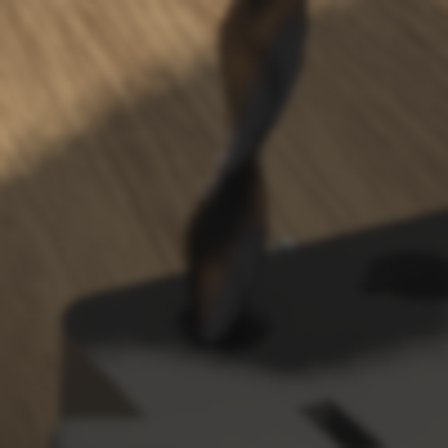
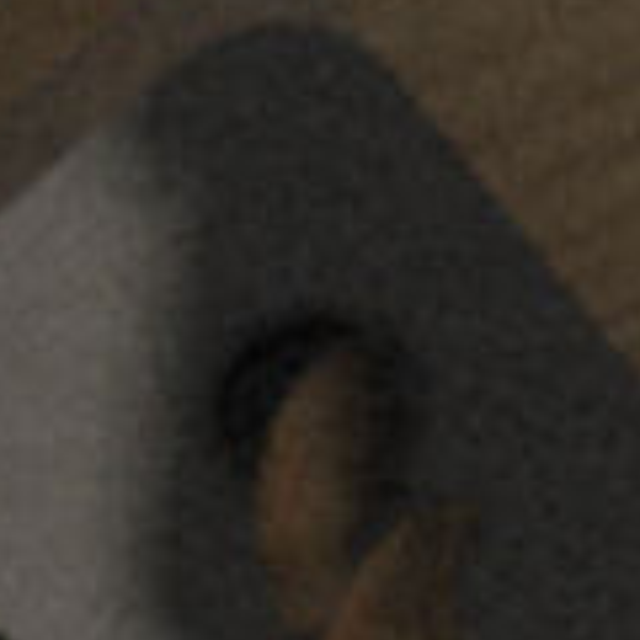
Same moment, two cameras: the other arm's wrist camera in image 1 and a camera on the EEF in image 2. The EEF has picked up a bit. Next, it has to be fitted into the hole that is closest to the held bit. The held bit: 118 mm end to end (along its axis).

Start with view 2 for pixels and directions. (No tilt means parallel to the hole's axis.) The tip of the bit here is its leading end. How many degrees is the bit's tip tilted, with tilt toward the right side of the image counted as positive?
-2.0°
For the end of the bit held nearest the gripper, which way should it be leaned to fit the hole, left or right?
left
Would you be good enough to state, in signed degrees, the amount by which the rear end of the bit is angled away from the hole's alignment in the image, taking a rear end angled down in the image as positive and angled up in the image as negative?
+5.9°
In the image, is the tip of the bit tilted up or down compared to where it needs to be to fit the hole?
up
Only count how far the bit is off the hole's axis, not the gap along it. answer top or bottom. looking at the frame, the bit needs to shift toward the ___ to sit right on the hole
bottom
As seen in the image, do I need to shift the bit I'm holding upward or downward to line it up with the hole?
downward
